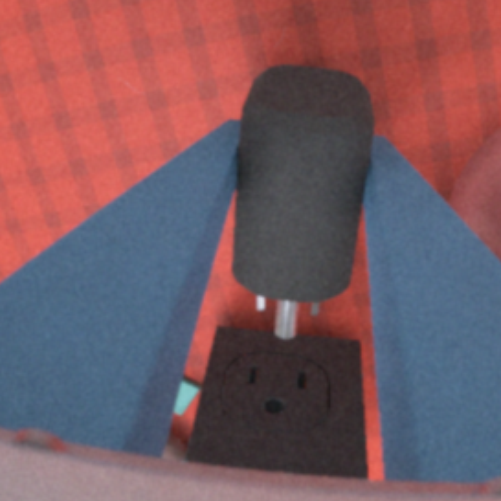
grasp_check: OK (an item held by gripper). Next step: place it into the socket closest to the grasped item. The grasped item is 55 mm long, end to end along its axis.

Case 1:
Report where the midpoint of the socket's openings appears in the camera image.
(275, 389)
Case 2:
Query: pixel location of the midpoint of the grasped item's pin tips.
(286, 318)
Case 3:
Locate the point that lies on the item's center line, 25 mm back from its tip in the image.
(296, 224)
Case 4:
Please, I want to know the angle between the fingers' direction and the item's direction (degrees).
90°
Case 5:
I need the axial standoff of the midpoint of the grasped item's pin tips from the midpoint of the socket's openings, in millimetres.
24 mm
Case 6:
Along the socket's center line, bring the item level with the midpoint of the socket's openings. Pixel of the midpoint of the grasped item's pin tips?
(279, 392)
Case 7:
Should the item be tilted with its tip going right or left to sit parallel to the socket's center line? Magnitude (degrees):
0°
